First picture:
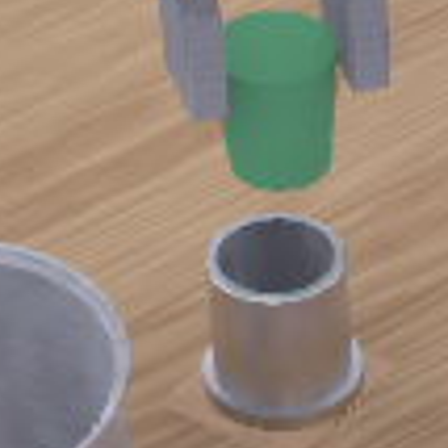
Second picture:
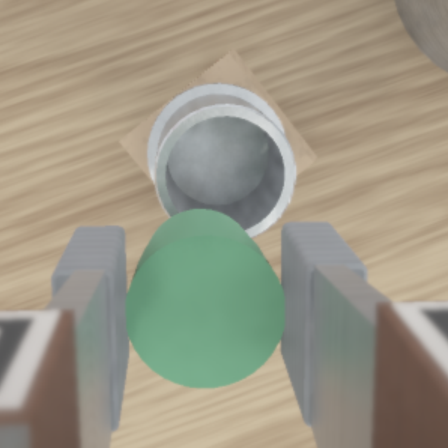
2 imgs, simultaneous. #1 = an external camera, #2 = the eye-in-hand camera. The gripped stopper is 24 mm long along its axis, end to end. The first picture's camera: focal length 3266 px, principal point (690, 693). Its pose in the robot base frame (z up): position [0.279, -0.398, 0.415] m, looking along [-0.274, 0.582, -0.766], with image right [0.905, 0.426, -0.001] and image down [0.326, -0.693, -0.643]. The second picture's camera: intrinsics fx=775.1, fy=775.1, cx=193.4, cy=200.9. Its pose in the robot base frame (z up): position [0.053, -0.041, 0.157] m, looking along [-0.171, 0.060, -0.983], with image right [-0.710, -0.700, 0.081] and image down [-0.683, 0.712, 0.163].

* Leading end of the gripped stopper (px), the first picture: (280, 160)
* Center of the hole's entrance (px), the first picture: (275, 255)
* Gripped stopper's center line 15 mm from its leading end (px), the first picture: (276, 90)
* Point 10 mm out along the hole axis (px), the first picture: (272, 210)
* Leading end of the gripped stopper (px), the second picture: (199, 262)
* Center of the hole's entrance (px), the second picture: (225, 175)
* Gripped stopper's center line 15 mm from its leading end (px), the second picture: (203, 291)
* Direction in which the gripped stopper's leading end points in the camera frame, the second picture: [-0.02, -0.21, 0.98]
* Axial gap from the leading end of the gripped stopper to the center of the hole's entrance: 11 mm
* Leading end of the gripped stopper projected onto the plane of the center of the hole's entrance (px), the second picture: (198, 245)
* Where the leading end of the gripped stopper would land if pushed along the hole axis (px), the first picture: (283, 208)
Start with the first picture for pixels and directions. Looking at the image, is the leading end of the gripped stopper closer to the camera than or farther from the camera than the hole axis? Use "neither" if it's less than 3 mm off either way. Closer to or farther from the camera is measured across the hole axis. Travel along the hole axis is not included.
Farther
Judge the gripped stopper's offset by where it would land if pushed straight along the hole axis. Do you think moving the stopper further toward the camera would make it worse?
No
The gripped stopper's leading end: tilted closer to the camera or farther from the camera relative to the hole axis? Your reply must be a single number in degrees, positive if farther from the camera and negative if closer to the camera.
0
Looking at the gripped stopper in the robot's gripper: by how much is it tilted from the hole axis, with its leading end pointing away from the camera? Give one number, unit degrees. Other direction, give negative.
0
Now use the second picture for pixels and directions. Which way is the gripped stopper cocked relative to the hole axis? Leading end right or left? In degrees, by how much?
0 deg
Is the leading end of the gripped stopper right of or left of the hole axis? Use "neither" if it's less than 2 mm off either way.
Left
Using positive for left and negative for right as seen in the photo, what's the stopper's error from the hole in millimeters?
+5 mm
